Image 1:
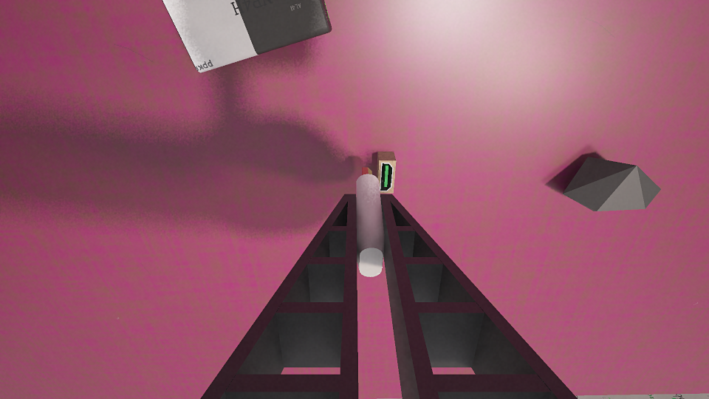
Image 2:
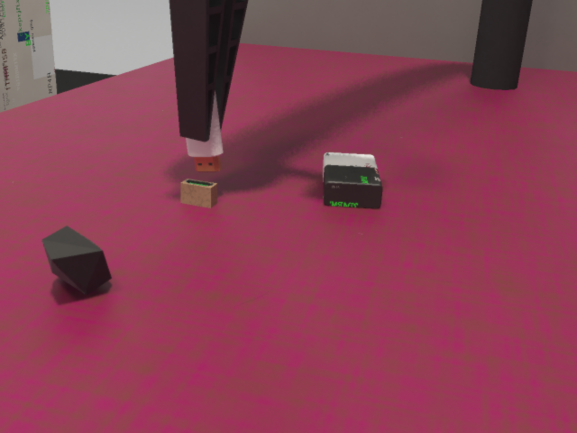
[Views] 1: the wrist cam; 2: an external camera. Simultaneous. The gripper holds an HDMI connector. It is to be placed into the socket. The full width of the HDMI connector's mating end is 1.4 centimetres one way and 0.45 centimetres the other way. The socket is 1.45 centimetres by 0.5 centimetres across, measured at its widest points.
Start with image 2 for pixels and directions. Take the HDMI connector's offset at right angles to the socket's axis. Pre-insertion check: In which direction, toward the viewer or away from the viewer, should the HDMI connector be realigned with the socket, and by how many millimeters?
Toward the viewer, 8.4 mm
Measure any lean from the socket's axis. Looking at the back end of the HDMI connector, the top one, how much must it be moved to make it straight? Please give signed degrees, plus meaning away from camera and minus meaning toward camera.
-3°
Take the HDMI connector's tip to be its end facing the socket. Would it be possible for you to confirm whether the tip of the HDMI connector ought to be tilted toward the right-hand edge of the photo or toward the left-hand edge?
It ought to be tilted toward the left-hand edge.
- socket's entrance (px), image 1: x=386, y=177
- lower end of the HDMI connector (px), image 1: x=366, y=179
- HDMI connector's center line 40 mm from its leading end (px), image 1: x=369, y=242
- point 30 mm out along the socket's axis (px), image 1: x=392, y=211
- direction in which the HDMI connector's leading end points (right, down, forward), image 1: [0.00, -0.63, 0.78]
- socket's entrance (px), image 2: x=199, y=183
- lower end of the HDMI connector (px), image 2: x=208, y=170
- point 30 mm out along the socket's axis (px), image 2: x=198, y=127
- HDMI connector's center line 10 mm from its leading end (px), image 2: x=205, y=152
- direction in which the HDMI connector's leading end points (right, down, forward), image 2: [0.09, 0.93, 0.34]
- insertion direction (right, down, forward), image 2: [-0.05, 0.92, 0.38]
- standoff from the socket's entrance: 0.0041 m
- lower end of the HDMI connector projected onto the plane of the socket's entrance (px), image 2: x=208, y=178
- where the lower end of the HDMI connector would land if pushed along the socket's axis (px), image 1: x=366, y=175
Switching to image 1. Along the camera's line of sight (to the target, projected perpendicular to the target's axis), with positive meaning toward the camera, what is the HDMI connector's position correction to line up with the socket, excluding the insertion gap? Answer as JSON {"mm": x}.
{"mm": -2.1}
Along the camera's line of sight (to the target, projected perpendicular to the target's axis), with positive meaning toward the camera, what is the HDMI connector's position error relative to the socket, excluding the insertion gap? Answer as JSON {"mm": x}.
{"mm": 2.1}
